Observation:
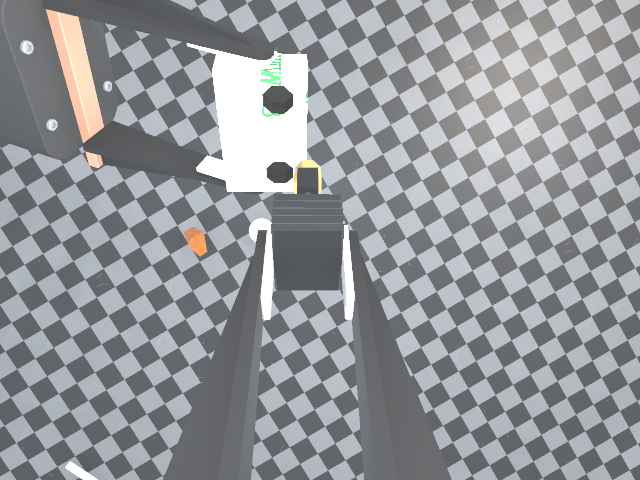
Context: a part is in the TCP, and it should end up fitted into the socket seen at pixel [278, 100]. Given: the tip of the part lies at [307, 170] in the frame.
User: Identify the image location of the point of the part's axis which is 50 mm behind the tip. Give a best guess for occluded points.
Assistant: [307, 258]

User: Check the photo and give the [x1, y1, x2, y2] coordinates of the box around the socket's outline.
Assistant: [262, 85, 293, 113]

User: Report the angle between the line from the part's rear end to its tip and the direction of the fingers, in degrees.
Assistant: 0.0°

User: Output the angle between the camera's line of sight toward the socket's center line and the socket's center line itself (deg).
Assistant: 28.1°

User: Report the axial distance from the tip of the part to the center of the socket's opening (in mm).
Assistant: 8.3 mm

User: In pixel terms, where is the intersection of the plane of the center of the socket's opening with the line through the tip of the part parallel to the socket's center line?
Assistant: [307, 158]

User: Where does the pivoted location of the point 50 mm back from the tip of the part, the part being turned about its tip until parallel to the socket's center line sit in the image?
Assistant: [312, 264]

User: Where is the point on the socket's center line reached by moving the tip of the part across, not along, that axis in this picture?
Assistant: [277, 111]

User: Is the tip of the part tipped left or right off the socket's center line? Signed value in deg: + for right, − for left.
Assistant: +1.8

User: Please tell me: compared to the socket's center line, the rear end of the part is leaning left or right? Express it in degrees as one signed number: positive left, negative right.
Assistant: +1.8

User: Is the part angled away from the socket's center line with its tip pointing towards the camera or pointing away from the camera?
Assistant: Away

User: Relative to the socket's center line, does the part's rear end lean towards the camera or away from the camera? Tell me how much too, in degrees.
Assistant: Towards, 2.8°

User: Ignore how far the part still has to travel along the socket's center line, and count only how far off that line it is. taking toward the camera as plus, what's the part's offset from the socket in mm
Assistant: -25.9 mm
